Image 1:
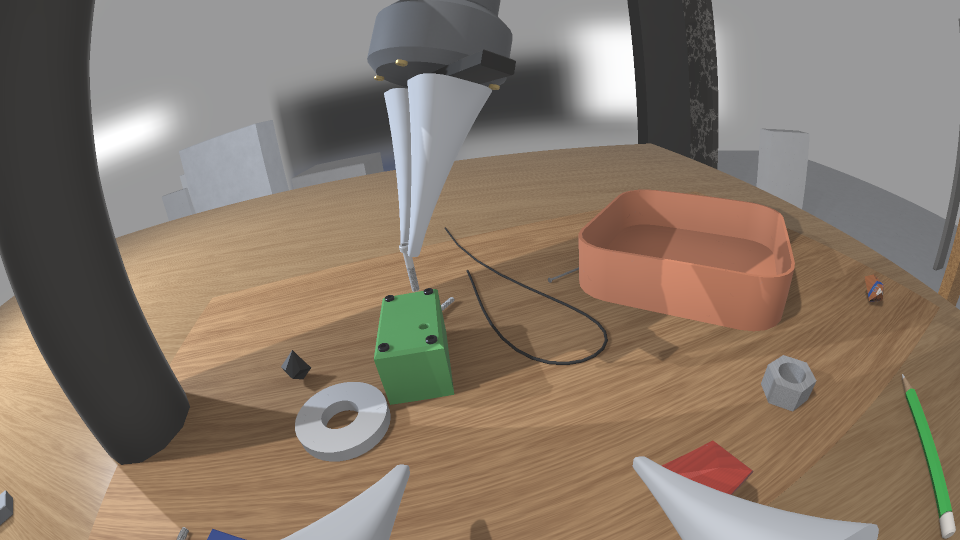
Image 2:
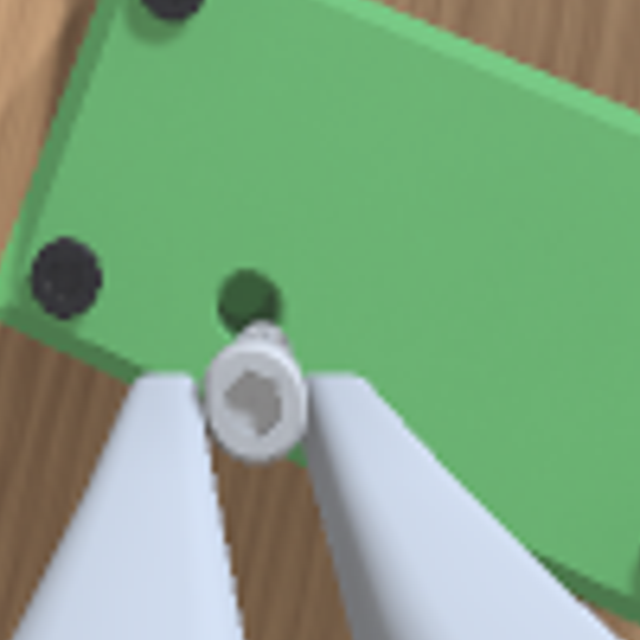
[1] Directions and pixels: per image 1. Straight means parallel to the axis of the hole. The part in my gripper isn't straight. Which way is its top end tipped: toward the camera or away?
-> Toward the camera.
